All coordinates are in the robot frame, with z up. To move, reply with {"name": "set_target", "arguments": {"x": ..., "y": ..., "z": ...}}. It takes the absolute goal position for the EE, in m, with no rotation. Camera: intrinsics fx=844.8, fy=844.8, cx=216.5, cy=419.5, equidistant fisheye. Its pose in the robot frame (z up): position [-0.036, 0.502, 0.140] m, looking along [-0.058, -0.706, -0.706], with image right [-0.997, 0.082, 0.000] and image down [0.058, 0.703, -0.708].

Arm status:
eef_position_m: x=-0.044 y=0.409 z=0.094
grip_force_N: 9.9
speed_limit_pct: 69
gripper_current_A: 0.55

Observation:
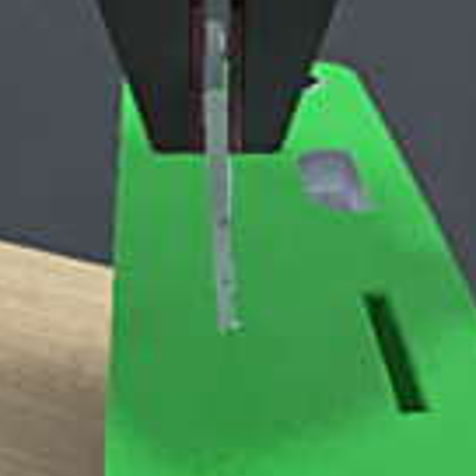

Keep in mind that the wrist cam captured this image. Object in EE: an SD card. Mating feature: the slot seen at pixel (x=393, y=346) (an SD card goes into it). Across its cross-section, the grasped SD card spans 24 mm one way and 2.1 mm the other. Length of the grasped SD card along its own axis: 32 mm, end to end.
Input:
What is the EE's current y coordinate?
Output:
0.409 m

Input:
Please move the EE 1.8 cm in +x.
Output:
{"name": "set_target", "arguments": {"x": -0.026, "y": 0.409, "z": 0.094}}

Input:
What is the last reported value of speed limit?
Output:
69%
